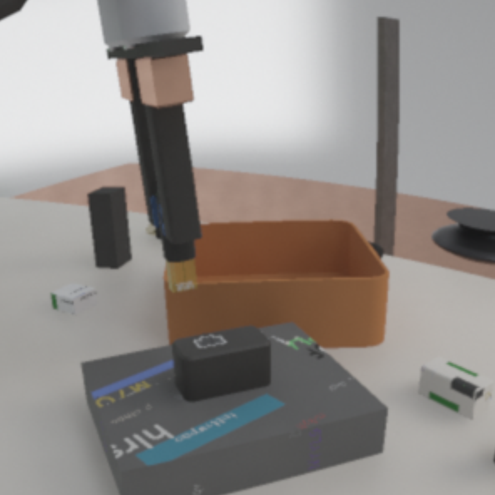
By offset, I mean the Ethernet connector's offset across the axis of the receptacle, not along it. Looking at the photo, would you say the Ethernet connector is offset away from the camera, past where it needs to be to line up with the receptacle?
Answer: Yes
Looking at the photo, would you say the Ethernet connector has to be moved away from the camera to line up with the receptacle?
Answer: No
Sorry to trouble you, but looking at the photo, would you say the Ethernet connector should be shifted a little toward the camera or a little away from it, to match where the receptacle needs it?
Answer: toward
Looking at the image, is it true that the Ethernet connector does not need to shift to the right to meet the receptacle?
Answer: No
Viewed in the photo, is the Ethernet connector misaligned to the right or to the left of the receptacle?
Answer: Left
